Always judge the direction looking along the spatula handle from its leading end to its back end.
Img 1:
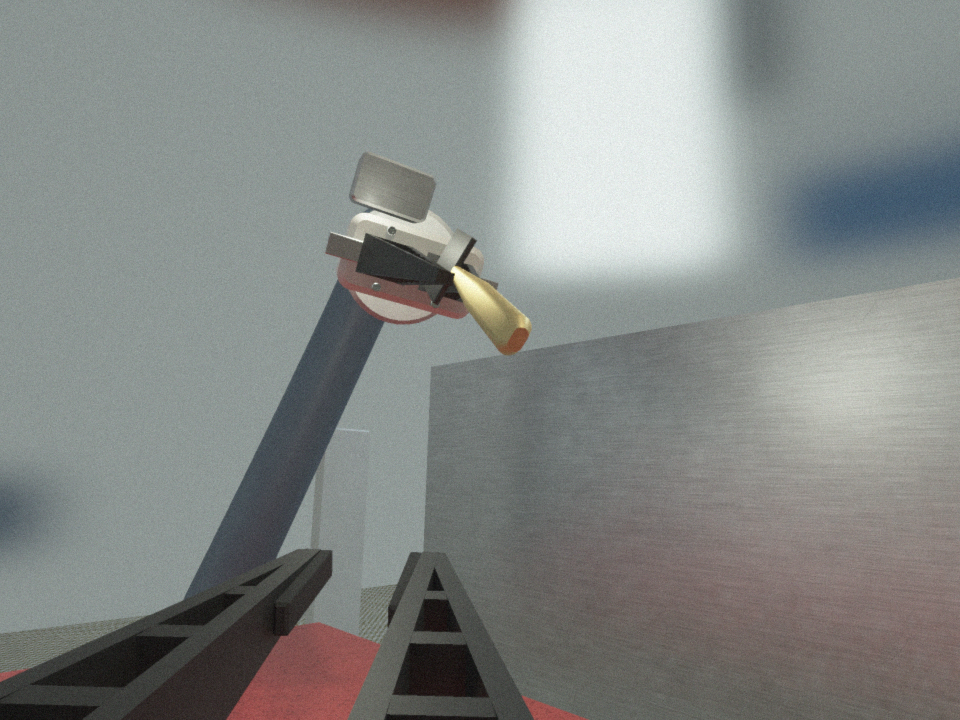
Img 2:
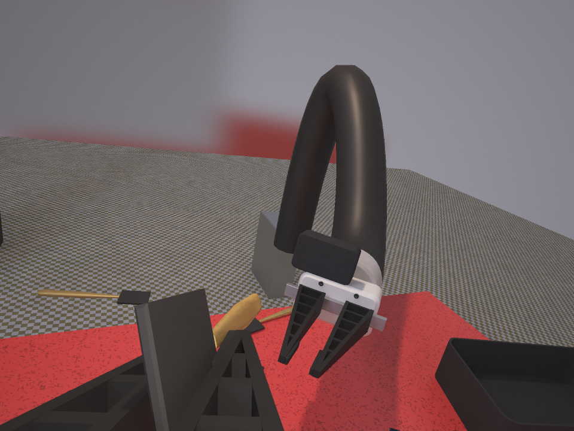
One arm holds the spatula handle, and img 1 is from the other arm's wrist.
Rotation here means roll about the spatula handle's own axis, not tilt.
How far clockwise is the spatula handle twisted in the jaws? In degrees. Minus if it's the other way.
14
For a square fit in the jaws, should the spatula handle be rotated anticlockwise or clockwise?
Anticlockwise
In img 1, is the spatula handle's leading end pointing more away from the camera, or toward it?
Toward
